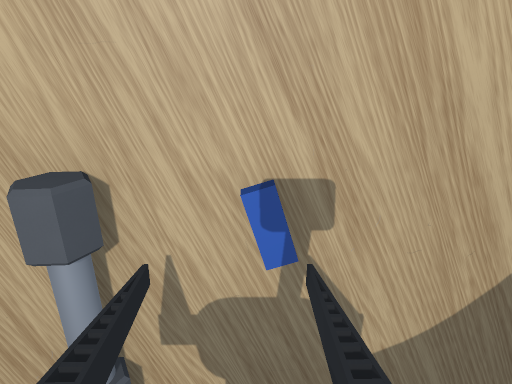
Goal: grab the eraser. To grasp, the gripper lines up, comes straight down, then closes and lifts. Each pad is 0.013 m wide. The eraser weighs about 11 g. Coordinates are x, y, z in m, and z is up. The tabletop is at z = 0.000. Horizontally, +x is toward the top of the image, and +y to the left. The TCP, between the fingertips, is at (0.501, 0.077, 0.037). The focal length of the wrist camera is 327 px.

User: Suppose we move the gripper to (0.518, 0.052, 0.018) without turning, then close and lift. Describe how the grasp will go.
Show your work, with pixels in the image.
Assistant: Open fingertips: (196, 231) and (343, 231)
Their height above the table: 0.018 m
Way in: clear.
Between the pads: nothing. They close 0.006 m short of it.
Answer: The fingers miss it, and close on air.
